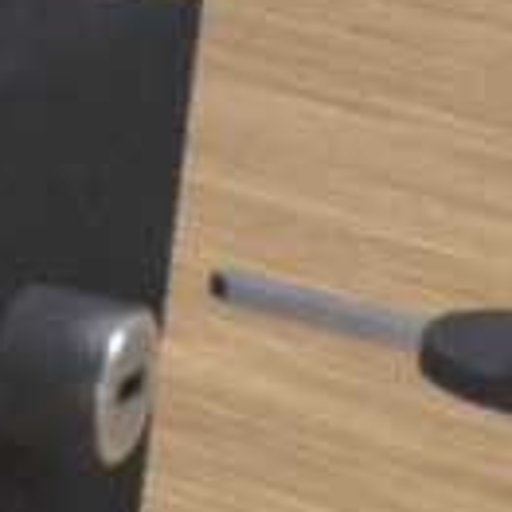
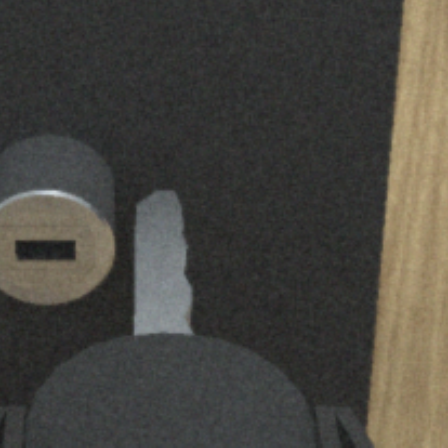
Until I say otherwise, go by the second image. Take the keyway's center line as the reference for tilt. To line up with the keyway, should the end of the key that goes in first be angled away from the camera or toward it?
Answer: away
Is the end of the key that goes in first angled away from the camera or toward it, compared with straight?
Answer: toward
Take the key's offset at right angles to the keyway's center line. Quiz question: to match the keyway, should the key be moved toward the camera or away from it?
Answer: Away from it
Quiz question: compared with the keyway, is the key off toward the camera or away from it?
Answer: Toward it
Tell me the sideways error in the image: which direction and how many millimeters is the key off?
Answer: Right, 15 mm
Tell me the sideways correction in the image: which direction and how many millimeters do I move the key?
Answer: Left, 15 mm
